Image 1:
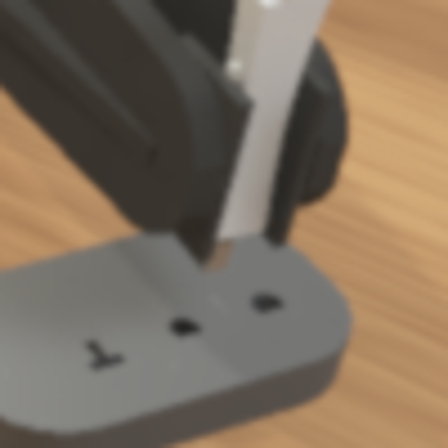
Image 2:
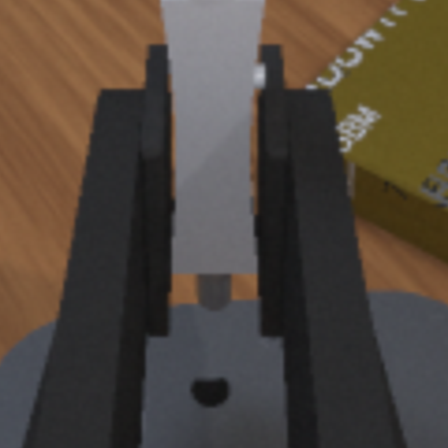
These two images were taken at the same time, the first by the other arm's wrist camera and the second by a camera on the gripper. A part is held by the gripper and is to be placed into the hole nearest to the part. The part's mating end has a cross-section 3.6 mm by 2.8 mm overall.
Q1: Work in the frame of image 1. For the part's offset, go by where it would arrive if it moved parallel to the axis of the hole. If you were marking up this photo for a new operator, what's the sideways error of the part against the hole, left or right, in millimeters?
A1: Right, 1.0 mm
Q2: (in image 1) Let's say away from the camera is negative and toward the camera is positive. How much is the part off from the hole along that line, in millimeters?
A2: +1.8 mm
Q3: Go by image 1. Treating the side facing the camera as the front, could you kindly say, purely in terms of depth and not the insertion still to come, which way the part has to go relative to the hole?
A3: Toward the back
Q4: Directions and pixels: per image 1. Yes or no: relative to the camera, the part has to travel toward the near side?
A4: No
